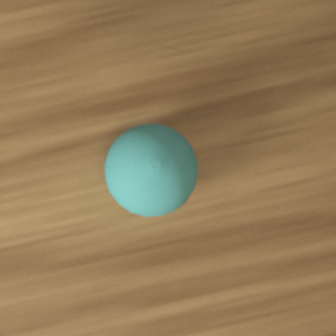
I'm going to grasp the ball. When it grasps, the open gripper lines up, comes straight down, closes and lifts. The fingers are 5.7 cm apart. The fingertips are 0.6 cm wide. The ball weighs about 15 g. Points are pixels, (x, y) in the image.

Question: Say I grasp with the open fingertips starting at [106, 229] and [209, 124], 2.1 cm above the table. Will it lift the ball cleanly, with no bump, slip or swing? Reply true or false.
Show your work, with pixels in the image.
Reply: Way in: clear.
The fingers overlap it by 1.5 cm from their tips.
Width at the pads: 3.5 cm
Once gripped, the pads press on it about 15° from head-on.
Weight: about 15 g
Center of mass: [151, 170], 0.4 cm horizontally from the middle of where it's gripped
The pads can hold that.
Answer: true
